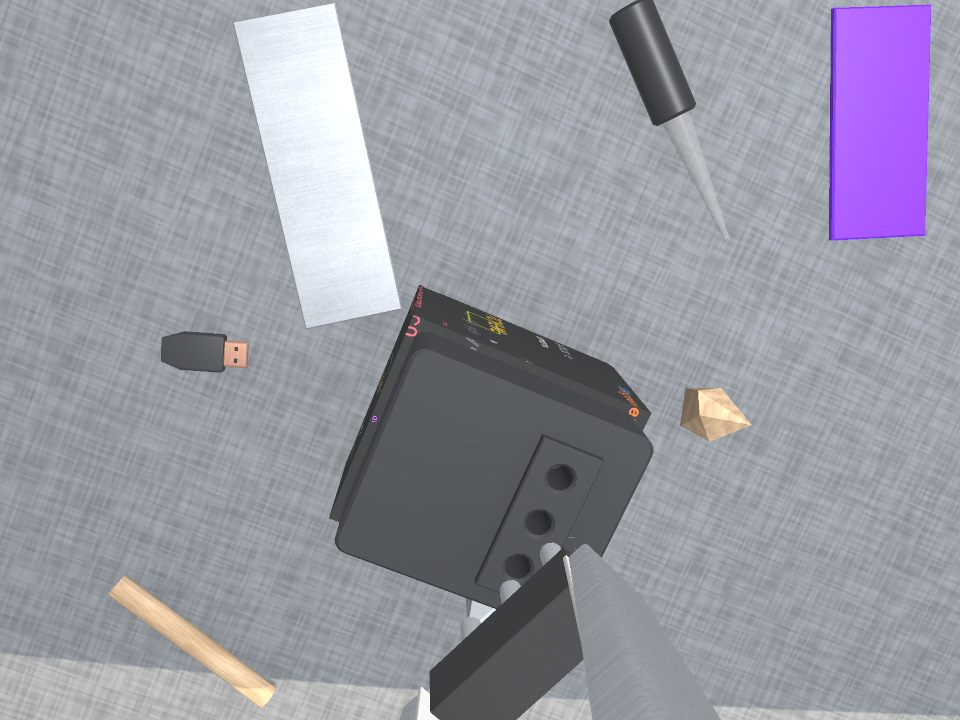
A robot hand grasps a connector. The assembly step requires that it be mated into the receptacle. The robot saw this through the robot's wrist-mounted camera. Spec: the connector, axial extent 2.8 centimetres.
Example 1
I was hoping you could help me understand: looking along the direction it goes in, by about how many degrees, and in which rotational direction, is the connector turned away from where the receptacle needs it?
22° clockwise
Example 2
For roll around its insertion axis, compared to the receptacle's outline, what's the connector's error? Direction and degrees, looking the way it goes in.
Clockwise 22°
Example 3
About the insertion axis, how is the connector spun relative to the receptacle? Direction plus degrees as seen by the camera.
CW 22°
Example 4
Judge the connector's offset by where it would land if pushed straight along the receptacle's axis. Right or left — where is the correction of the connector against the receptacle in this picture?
Right
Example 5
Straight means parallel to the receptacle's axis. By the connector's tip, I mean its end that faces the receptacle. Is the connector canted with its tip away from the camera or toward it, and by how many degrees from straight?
Tip toward the camera, 2°
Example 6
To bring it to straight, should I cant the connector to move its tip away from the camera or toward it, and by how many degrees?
Tip away from the camera, 2°
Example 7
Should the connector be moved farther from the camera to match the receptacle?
No
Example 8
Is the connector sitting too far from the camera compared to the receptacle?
Yes
